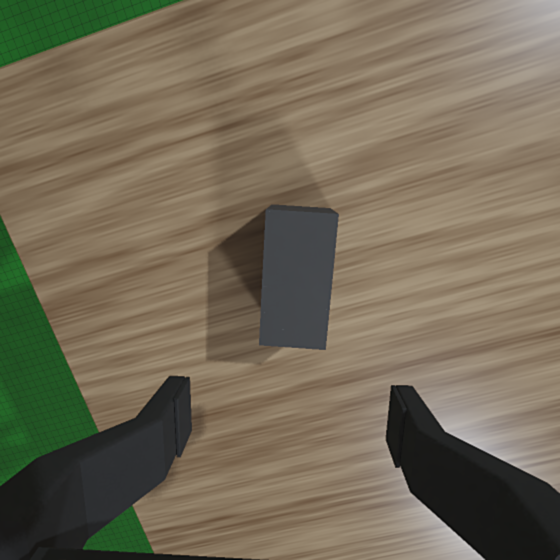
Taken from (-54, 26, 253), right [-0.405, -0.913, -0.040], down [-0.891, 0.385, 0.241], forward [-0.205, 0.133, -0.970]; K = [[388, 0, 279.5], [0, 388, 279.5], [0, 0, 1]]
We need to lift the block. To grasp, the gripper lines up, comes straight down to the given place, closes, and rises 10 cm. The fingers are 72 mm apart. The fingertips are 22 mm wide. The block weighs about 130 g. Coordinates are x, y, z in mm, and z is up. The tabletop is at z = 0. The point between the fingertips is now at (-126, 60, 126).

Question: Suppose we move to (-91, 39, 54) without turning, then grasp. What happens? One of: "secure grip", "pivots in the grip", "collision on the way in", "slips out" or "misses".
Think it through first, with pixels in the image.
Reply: Open fingertips: (231, 259) and (370, 263)
Their height above the table: 54 mm
Way in: clear.
Between the pads: nothing. They close 5 mm short of it.
Answer: misses
